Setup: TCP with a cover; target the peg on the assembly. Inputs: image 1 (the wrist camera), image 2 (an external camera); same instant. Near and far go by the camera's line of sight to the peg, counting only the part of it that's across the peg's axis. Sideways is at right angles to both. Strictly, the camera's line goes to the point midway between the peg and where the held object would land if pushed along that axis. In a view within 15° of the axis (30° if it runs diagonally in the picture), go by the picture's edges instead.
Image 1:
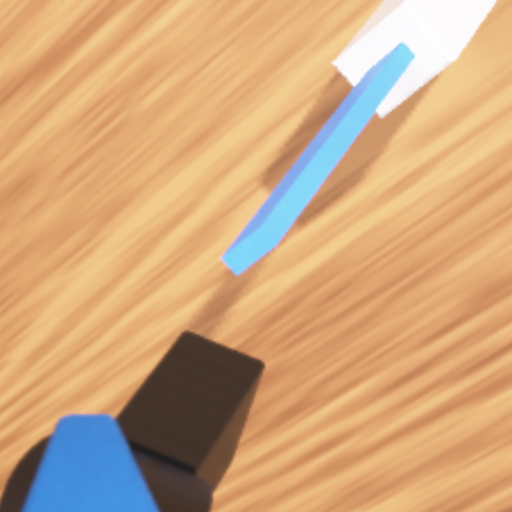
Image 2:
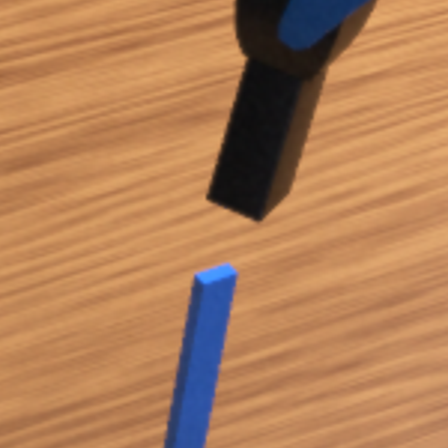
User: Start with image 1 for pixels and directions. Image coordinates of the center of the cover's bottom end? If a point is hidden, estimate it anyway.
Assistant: (207, 398)
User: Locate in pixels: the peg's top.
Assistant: (248, 251)
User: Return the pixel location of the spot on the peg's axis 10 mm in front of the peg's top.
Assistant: (216, 293)
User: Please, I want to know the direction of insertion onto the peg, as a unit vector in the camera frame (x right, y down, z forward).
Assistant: [0.40, -0.54, 0.74]
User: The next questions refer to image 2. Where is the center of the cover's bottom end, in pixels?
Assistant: (247, 197)
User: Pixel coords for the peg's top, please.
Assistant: (216, 273)
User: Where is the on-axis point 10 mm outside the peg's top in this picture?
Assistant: (225, 224)
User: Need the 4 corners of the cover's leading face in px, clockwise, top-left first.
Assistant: (203, 200), (236, 170), (290, 193), (259, 224)
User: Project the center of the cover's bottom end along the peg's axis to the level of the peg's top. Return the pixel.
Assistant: (228, 300)
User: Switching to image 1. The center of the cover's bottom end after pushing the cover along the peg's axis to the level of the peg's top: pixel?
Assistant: (273, 304)
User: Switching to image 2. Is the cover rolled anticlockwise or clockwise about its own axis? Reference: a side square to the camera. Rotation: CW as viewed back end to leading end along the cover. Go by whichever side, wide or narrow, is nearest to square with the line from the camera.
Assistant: clockwise
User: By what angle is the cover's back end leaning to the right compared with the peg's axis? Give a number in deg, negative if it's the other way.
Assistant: 5
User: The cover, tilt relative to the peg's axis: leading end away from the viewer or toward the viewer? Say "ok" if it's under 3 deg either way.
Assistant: toward
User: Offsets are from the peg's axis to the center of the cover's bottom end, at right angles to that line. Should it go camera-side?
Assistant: No.
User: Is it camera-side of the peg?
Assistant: Yes.
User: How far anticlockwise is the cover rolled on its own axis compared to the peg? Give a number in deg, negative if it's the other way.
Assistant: 30
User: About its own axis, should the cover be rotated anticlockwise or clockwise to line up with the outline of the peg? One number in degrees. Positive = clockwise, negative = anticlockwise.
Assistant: 30
